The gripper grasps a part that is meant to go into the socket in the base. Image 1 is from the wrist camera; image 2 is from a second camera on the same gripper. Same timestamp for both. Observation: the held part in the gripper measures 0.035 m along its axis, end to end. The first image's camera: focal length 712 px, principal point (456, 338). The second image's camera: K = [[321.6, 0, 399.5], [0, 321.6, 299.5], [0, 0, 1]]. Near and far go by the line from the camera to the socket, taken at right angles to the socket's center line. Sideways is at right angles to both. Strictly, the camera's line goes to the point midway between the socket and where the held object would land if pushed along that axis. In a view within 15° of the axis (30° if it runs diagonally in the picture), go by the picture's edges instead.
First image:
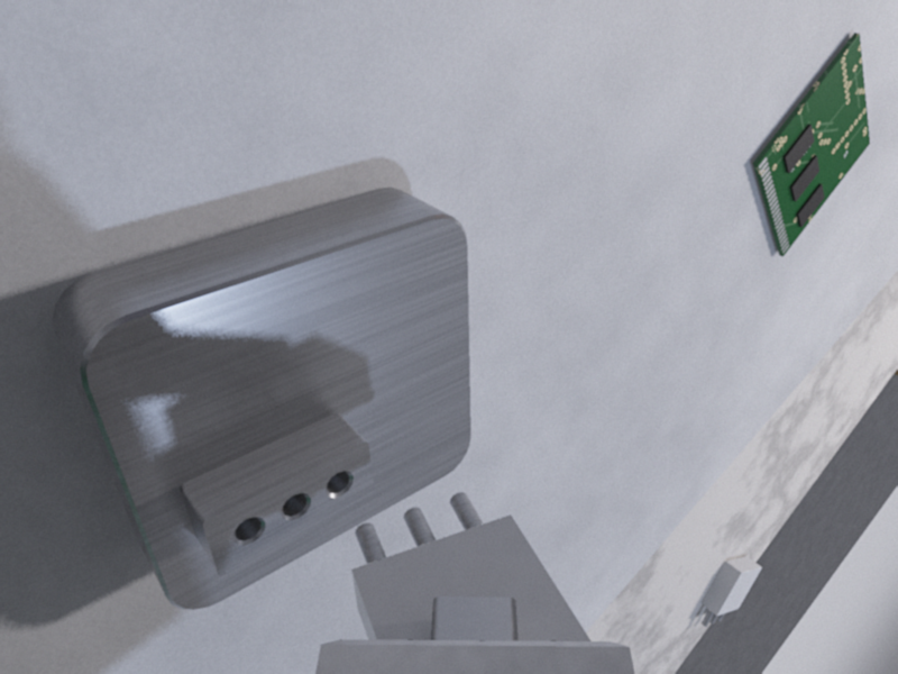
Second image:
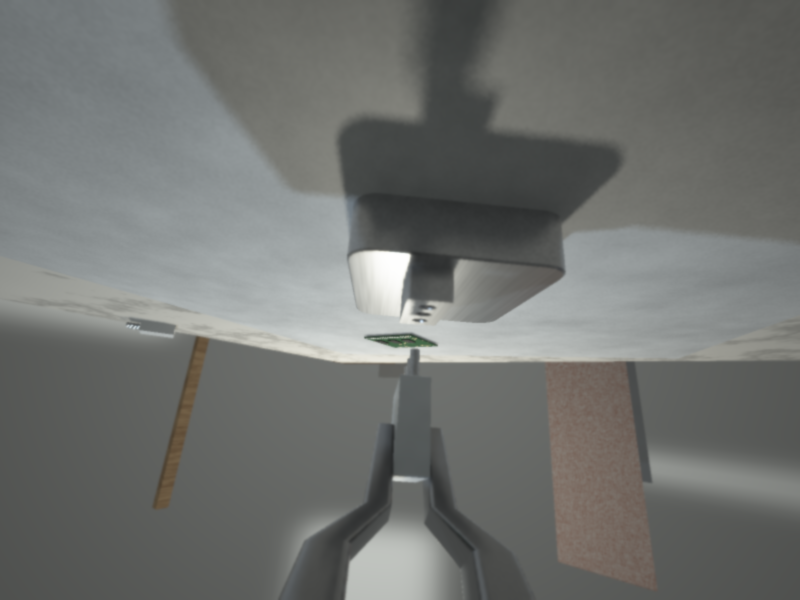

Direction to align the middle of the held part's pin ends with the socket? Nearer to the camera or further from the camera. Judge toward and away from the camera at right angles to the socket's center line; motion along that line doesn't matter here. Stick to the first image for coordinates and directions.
nearer
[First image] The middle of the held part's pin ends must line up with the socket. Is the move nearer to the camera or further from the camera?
nearer
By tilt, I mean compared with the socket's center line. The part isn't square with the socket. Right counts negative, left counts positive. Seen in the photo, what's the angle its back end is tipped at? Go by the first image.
14°
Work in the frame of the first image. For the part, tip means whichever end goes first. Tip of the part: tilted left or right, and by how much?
Right by 14°
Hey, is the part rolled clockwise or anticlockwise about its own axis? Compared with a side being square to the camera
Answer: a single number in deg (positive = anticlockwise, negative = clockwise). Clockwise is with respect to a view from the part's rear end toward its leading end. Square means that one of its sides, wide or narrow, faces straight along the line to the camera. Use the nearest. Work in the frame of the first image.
-15
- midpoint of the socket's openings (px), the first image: (296, 506)
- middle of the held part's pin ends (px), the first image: (412, 514)
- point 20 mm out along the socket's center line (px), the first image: (360, 589)
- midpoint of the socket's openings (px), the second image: (423, 314)
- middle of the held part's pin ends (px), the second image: (411, 359)
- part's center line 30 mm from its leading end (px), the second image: (407, 458)
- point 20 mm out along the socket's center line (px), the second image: (419, 381)
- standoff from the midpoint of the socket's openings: 12.2 mm
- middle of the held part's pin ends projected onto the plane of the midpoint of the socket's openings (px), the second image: (413, 324)
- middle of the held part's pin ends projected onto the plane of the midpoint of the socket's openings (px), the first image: (372, 472)
